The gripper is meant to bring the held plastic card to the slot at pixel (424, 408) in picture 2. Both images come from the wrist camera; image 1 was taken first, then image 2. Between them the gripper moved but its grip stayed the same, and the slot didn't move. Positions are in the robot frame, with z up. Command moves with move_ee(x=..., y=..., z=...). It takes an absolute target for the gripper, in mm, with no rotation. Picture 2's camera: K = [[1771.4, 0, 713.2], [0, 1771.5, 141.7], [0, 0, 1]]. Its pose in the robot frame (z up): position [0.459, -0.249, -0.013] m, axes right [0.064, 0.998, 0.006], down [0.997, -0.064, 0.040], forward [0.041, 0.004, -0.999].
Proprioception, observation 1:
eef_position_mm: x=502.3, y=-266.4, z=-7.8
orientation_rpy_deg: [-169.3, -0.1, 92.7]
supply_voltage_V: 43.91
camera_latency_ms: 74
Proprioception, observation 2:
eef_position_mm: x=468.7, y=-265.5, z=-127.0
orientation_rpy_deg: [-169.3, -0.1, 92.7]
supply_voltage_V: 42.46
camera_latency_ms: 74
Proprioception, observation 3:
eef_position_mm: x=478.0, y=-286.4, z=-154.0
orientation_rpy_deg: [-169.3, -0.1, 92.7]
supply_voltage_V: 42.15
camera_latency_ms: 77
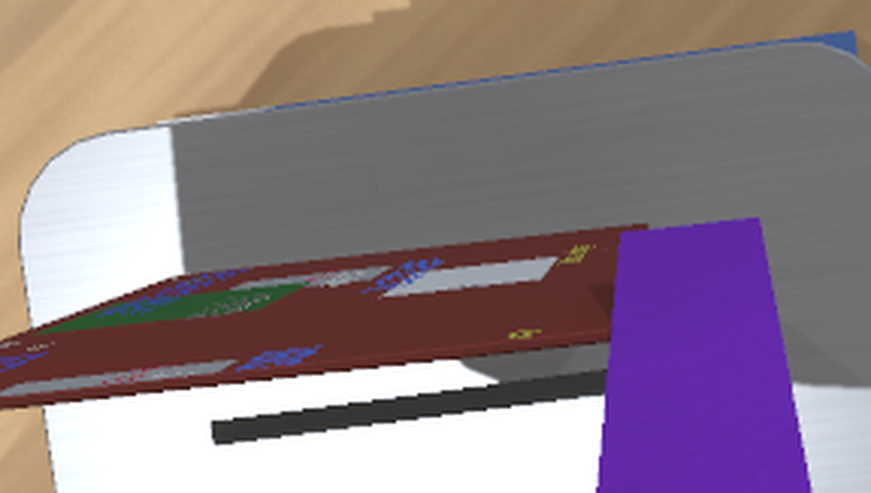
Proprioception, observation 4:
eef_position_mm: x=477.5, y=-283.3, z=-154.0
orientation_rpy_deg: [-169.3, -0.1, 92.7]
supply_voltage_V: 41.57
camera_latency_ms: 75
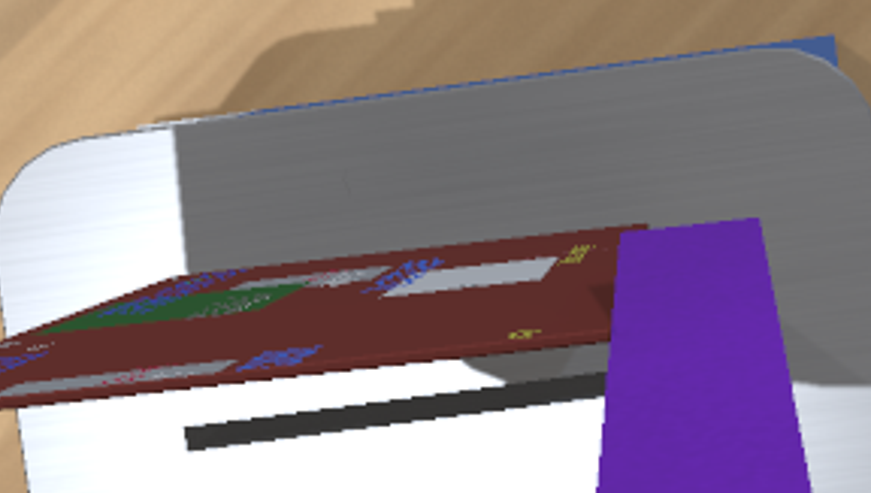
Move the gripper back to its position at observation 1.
move_ee(x=502.3, y=-266.4, z=-7.8)

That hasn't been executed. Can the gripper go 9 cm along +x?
move_ee(x=567.5, y=-283.3, z=-154.0)
